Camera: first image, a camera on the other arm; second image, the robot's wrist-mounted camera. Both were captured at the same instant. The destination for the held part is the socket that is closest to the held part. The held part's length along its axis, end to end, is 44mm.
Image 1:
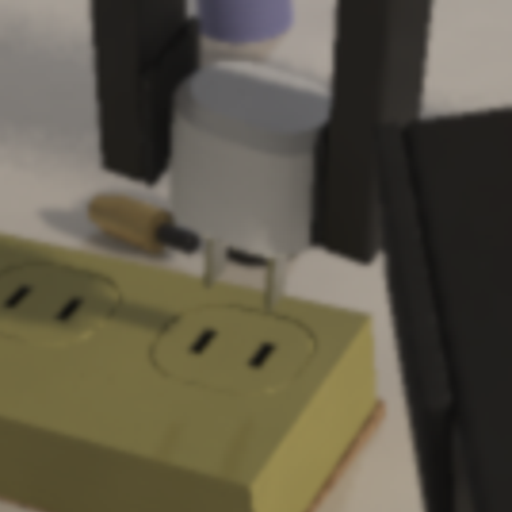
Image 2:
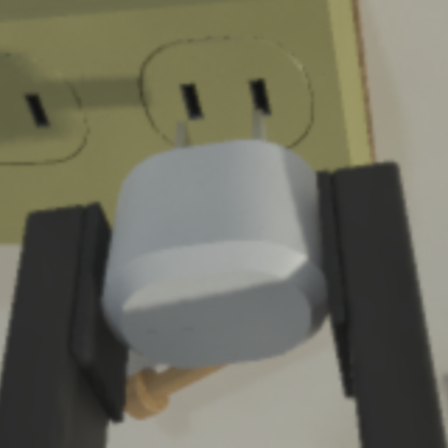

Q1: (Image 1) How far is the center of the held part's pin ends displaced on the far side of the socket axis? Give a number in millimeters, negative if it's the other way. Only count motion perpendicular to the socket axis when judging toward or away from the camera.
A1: 0.8

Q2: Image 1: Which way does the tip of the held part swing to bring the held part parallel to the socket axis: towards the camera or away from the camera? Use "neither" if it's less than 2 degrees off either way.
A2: Towards

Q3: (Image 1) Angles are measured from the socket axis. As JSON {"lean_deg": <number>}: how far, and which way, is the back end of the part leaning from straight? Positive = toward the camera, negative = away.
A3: {"lean_deg": 5}

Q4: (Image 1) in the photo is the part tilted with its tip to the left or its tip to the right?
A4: left

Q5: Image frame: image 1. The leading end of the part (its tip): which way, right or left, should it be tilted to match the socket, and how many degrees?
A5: Right, 9°
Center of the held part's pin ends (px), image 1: (243,291)
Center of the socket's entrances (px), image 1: (232,348)
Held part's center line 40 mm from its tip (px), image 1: (259,116)
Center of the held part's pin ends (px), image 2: (222,130)
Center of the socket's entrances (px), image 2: (225,99)
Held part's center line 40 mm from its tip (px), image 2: (216,299)
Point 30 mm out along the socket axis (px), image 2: (188,209)
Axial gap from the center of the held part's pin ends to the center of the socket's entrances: 12.5 mm
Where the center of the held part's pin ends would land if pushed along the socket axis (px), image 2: (236,88)
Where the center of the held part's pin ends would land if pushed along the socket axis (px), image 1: (249,343)
